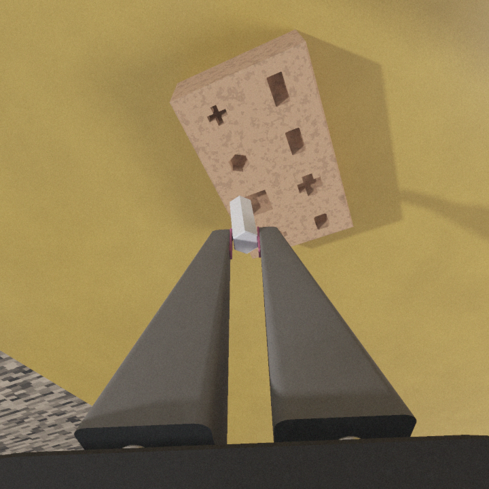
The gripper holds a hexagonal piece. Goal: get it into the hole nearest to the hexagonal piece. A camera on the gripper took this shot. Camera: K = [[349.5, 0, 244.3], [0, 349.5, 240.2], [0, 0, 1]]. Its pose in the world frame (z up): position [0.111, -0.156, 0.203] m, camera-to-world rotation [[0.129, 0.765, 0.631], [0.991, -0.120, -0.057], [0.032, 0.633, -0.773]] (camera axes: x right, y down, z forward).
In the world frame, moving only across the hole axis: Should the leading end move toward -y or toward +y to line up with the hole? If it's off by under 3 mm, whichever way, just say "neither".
neither
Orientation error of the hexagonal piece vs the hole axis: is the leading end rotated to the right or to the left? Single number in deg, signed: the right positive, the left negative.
-2.8
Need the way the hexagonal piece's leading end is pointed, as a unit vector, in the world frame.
[0.10, -0.06, -0.99]
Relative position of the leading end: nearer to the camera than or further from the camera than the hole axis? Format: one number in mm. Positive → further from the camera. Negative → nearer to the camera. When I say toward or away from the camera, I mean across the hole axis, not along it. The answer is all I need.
-0.6
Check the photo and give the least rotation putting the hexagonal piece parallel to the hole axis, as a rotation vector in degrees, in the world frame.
[3, 6, 0]
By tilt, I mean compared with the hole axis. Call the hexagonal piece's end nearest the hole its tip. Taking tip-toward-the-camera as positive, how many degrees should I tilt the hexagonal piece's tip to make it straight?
5.8 degrees
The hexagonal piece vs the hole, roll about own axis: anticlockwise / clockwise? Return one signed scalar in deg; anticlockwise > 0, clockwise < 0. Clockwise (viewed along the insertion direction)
-18.1
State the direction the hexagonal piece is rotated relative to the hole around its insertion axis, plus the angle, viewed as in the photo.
clockwise, 18.1°
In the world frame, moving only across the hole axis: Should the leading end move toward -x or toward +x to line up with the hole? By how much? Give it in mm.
0.6 mm +x
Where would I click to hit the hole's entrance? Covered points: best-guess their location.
(239, 163)
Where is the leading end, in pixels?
(240, 205)
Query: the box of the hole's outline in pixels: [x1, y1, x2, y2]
[229, 154, 248, 172]
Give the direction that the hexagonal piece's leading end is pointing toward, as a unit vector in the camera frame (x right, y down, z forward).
[-0.08, -0.55, 0.83]
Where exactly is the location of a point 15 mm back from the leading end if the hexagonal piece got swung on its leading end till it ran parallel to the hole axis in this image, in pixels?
(241, 226)
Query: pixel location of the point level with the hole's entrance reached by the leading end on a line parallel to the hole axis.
(238, 162)
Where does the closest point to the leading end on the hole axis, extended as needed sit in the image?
(241, 207)
